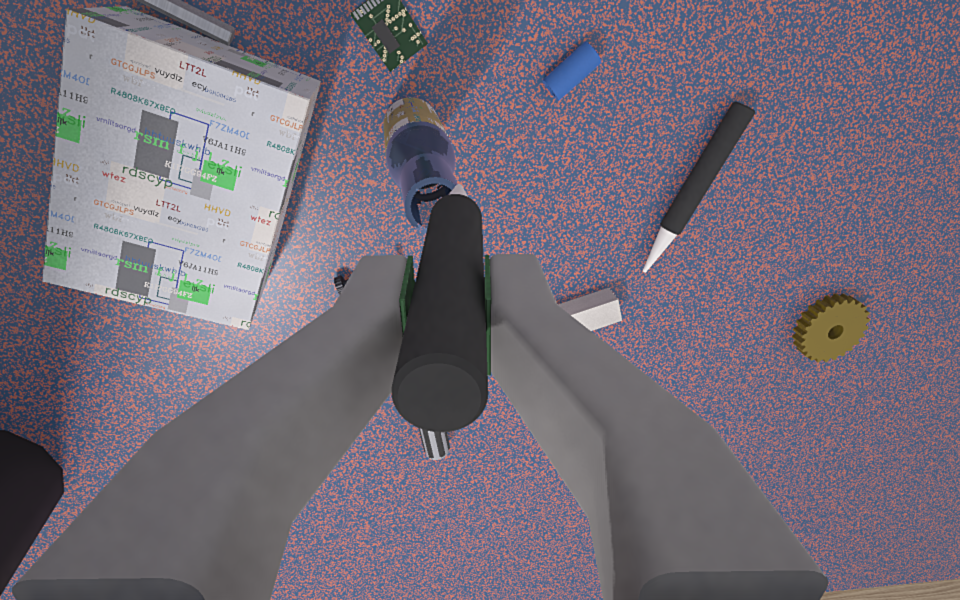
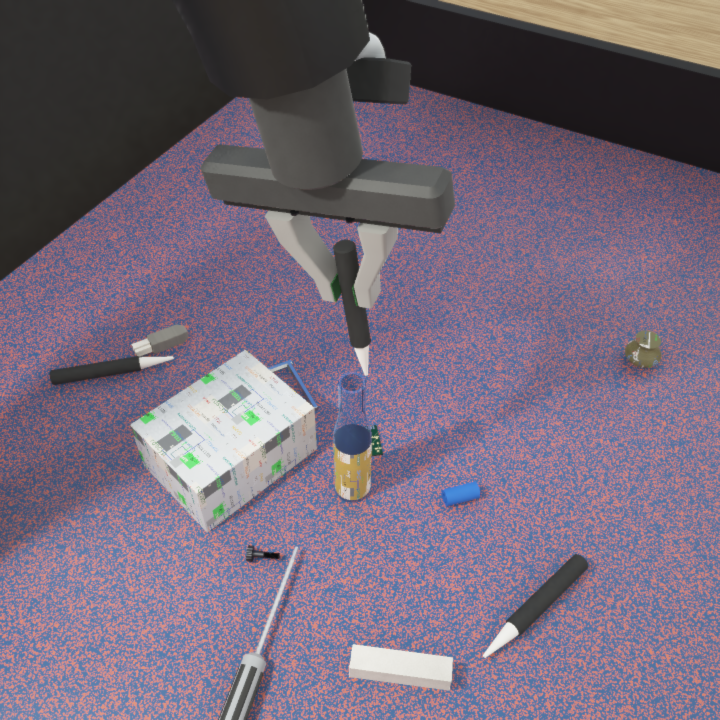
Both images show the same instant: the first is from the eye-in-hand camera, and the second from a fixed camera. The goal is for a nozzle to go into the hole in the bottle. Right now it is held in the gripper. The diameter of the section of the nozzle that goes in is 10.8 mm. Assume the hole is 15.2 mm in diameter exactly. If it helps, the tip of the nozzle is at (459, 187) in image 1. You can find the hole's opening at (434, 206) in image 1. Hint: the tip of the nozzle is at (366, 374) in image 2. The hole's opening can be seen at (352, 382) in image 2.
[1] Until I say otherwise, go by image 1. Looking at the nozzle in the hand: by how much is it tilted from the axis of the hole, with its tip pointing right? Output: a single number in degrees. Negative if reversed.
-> 8
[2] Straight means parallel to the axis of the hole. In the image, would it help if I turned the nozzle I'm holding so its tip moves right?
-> No
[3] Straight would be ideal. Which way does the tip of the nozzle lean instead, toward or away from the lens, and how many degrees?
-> Away from the lens, 4°
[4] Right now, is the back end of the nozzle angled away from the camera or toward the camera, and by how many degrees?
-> Toward the camera, 4 degrees
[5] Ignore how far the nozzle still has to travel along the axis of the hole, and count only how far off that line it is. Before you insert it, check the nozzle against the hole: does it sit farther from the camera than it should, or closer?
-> Closer
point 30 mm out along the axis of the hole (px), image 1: (445, 242)
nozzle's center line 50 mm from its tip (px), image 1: (453, 247)
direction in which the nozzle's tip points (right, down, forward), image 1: [-0.01, -0.45, 0.89]
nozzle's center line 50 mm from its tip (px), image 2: (356, 318)
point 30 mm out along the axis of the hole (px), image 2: (352, 352)
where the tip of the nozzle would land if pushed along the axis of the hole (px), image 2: (366, 378)
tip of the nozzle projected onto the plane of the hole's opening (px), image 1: (457, 183)
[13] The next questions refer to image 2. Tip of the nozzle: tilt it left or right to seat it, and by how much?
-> Left by 8°
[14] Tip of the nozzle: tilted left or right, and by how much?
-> Right by 8°
